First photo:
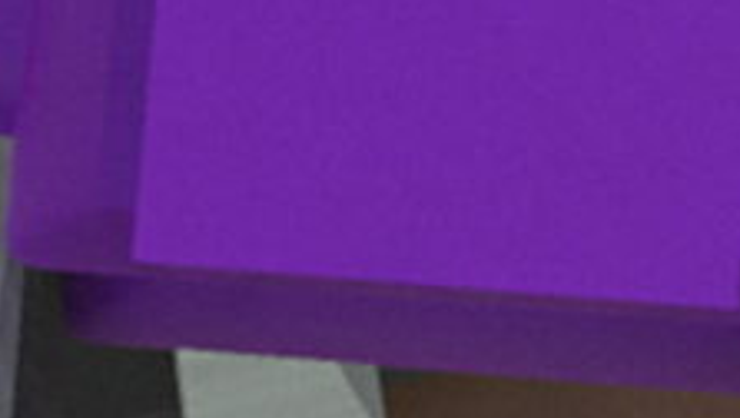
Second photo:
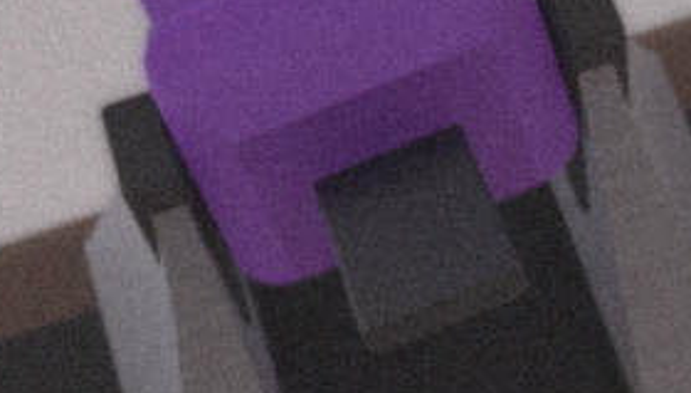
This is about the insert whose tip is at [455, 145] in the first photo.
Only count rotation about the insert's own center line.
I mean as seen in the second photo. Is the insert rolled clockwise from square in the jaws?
No

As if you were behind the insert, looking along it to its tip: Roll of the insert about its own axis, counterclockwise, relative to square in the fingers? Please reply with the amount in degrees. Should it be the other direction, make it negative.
-5

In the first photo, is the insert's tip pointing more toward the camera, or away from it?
Away

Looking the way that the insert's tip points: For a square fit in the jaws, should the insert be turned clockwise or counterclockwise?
Counterclockwise
